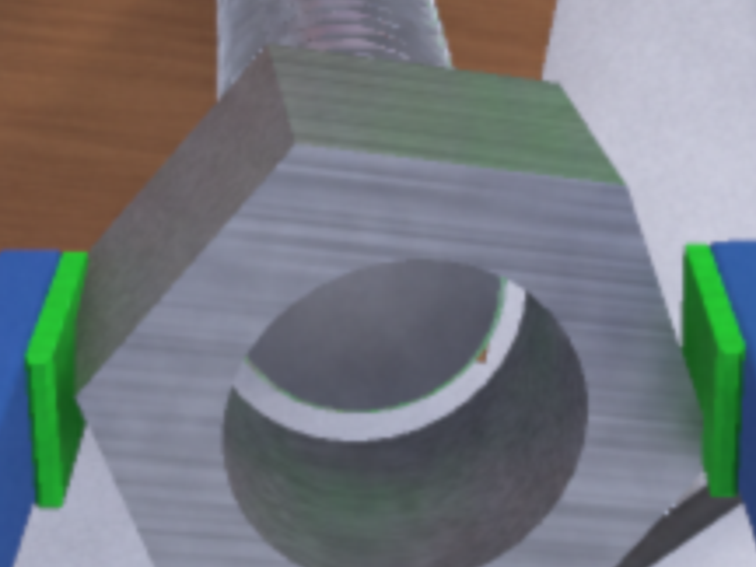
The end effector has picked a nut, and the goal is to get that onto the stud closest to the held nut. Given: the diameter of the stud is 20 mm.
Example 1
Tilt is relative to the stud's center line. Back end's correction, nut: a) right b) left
b
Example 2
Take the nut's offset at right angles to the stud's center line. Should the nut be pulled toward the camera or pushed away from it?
pushed
